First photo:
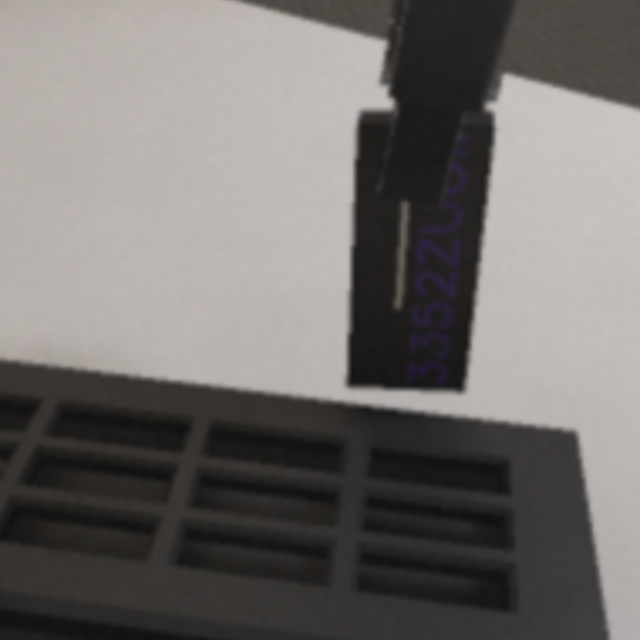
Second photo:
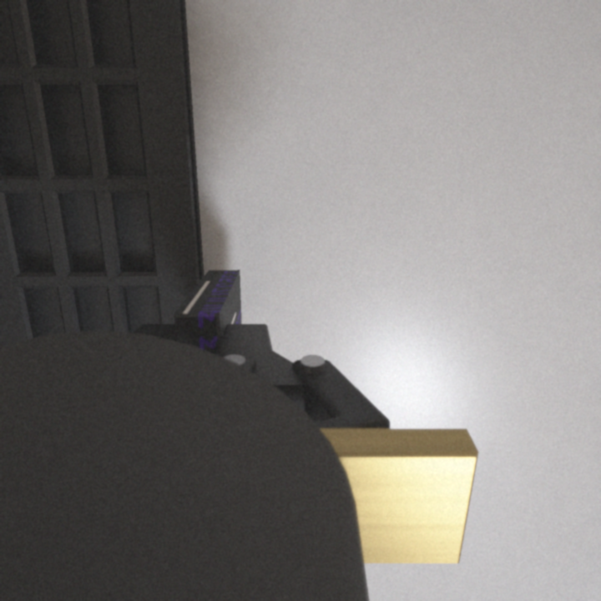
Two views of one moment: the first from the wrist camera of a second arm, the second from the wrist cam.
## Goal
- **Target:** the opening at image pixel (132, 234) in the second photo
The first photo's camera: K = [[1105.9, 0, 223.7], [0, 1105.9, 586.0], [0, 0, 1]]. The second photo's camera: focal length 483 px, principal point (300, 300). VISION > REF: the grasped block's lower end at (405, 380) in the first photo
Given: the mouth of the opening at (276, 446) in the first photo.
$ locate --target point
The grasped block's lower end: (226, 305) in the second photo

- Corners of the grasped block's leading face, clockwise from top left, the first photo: (351, 368), (461, 373), (462, 393), (349, 388)
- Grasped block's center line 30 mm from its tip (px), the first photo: (416, 240)
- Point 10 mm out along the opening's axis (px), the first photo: (280, 401)
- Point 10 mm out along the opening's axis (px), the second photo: (121, 241)
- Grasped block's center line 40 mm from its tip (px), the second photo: (207, 347)
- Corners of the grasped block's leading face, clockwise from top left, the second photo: (211, 271), (238, 271), (240, 338), (214, 339)
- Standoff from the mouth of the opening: 1 mm
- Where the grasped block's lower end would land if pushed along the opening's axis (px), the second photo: (226, 304)
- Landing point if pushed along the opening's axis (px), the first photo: (404, 385)

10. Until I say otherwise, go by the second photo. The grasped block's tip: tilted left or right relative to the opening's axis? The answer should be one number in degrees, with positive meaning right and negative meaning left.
-1

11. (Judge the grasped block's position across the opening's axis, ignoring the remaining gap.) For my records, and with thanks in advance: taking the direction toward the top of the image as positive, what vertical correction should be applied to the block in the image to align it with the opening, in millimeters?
+24 mm

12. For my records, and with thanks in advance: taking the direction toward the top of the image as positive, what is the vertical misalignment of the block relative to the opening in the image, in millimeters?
-24 mm

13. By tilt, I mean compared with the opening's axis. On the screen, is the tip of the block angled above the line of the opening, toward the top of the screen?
No

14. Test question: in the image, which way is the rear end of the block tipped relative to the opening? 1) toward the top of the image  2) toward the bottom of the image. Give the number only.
1

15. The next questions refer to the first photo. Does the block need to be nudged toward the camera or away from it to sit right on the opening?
Toward it

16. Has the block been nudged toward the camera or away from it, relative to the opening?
Away from it
